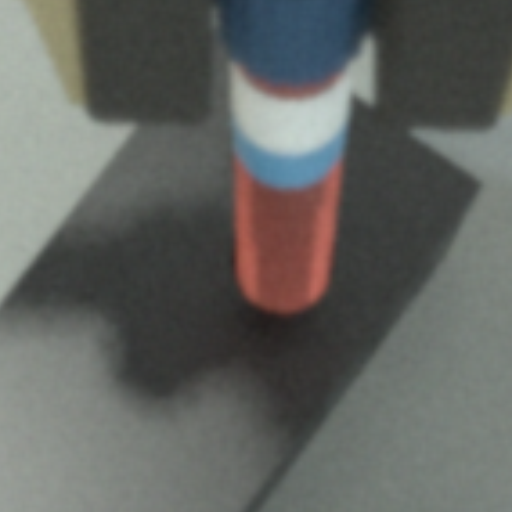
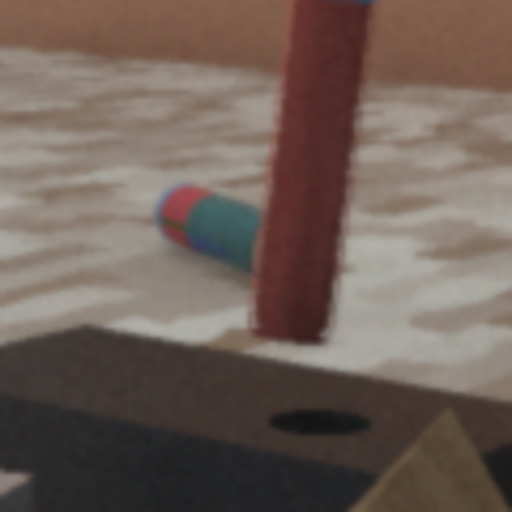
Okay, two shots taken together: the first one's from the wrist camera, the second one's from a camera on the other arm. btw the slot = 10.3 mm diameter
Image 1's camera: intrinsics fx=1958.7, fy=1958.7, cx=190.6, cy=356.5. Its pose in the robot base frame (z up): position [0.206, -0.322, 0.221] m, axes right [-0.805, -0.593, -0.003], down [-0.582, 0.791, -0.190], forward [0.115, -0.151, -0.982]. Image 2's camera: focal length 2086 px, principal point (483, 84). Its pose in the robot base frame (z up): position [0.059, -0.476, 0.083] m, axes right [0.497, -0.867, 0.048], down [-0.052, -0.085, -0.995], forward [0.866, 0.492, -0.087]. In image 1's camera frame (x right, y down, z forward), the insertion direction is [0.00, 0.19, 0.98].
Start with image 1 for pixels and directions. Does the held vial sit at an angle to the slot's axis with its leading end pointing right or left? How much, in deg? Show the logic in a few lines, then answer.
Leading end at (283, 271)
50 mm back along its center line: (292, 46)
If it were straight, that would be at (314, 105)
The difference has a component of 20.7 px left
At about 14.26 px/mm, that's 20.7 / 14.26 = 1.5 mm
Its top leans asin(1.5 / 50) = 2° that way, so its leading end points right
Answer: 2° right
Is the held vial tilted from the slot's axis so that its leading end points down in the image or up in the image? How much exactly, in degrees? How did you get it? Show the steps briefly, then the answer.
Leading end at (283, 271)
50 mm back along its center line: (292, 46)
If it were straight, that would be at (314, 105)
The difference has a component of 60.6 px up in the image
At about 13.61 px/mm, that's 60.6 / 13.61 = 4.5 mm
Its top leans asin(4.5 / 50) = 5° that way, so its leading end points down in the image
Answer: 5° down
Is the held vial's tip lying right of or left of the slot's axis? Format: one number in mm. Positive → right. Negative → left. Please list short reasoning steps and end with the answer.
Leading end at (283, 271), slot at (282, 258)
Gap along the axis ≈ 8.4 mm
Pushed straight in, it lands at (279, 291)
Its miss has a component of 3.1 px left
Scale that way ≈ 10.07 px/mm
Offset = 3.1 / 10.07 = 0.3 mm
Answer: -0.3
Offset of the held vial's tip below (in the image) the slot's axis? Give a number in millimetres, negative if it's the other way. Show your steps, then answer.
Leading end at (283, 271), slot at (282, 258)
Gap along the axis ≈ 8.4 mm
Pushed straight in, it lands at (279, 291)
Its miss has a component of 32.8 px down in the image
Scale that way ≈ 9.81 px/mm
Offset = 32.8 / 9.81 = 3.3 mm
Answer: 3.3
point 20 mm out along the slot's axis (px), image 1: (292, 205)
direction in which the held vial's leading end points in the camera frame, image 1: [0.03, 0.28, 0.96]
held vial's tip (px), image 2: (289, 336)
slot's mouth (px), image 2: (320, 422)
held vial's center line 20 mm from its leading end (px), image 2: (315, 134)
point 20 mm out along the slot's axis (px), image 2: (328, 221)
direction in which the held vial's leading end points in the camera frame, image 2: [-0.13, 0.99, 0.05]
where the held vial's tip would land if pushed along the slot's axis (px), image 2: (285, 421)
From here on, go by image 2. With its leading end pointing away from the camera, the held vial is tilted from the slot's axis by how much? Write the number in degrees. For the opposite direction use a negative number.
-2
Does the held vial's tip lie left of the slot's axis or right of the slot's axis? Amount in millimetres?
3.4 mm left
